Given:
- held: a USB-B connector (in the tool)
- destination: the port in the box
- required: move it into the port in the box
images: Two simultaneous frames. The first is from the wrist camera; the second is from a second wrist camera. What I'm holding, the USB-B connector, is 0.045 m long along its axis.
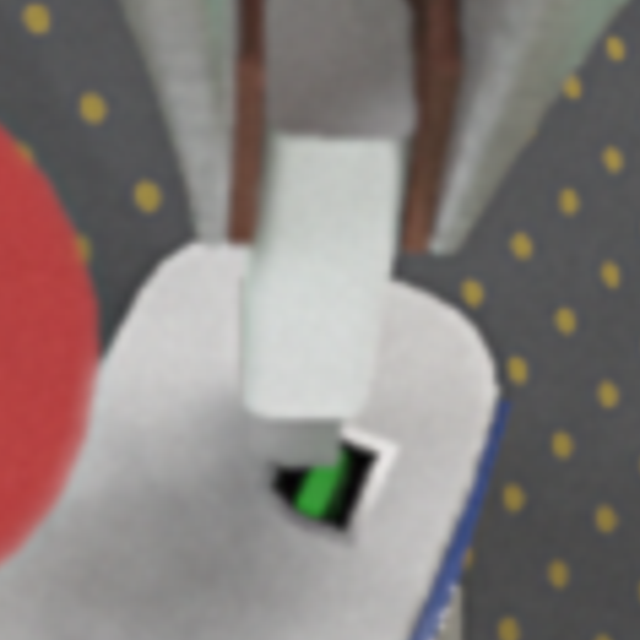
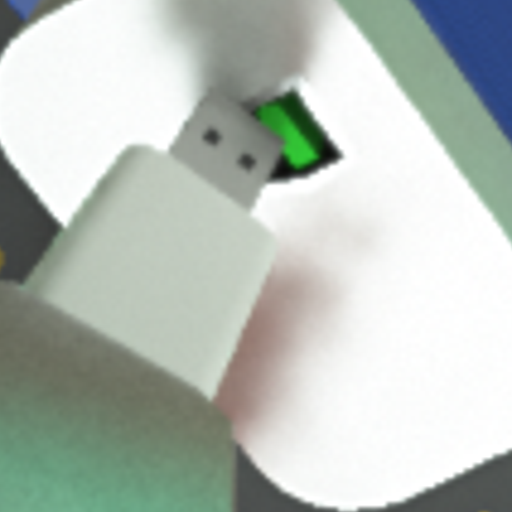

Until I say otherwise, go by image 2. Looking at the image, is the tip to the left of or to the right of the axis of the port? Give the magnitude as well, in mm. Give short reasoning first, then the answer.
Tip at (226, 142), port at (285, 141)
Gap along the axis ≈ 0.7 mm
Pushed straight in, it lands at (228, 137)
Its miss has a component of 55.5 px to the left
Scale that way ≈ 11.6 px/mm
Offset = 55.5 / 11.6 = 4.8 mm
Answer: left, 4.8 mm
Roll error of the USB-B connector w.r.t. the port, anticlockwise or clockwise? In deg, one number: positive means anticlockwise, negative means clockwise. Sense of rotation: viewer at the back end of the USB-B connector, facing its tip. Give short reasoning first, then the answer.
Across its tip, its midline runs from (188, 115) to (263, 169)
Matched to the port, that would run from (201, 104) to (251, 179)
So it's rolled about 23° anticlockwise
Answer: 23
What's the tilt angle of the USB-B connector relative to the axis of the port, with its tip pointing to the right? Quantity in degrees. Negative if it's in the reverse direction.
6
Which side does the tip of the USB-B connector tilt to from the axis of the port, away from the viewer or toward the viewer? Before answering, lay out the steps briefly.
Tip at (226, 142)
20 mm back along its center line: (141, 293)
If it were straight, that would be at (163, 314)
The difference has a component of 12.8 px toward the viewer
At about 11.36 px/mm, that's 12.8 / 11.36 = 1.1 mm
Its back end leans asin(1.1 / 20) = 3° that way, so its tip points away from the viewer
Answer: away
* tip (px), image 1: (292, 427)
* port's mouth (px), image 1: (322, 476)
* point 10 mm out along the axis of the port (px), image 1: (330, 422)
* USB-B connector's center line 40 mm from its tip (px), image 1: (332, 113)
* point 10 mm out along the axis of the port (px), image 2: (261, 220)
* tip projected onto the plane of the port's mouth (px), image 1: (291, 430)
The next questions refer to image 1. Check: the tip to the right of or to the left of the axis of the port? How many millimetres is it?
left, 3.1 mm
